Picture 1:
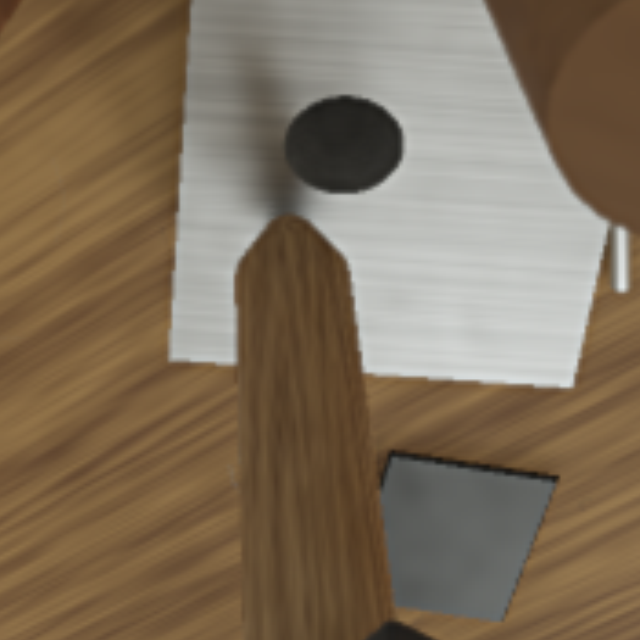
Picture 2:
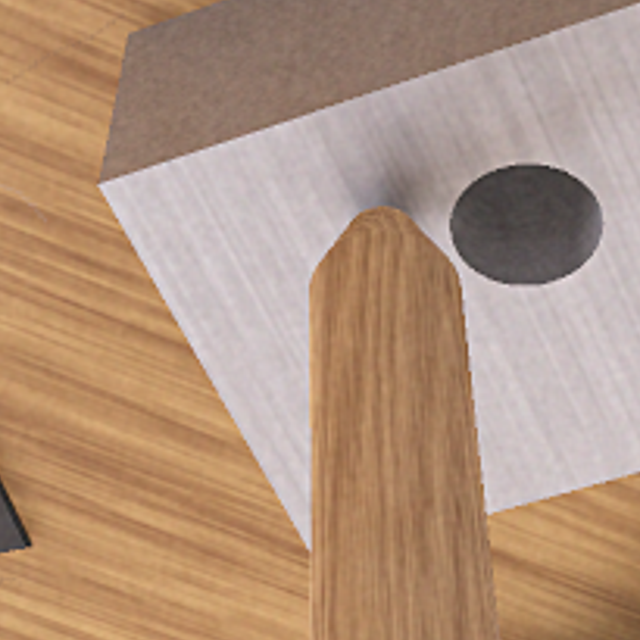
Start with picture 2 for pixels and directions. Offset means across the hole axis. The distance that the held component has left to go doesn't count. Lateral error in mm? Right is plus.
-13 mm
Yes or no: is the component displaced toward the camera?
Yes
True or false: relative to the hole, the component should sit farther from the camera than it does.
True
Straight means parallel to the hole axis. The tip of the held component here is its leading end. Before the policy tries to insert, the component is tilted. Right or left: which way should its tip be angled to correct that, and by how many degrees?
Right, 2 degrees
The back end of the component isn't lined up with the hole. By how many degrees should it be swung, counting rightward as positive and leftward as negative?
-2°
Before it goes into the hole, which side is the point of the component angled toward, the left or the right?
It's angled toward the left.
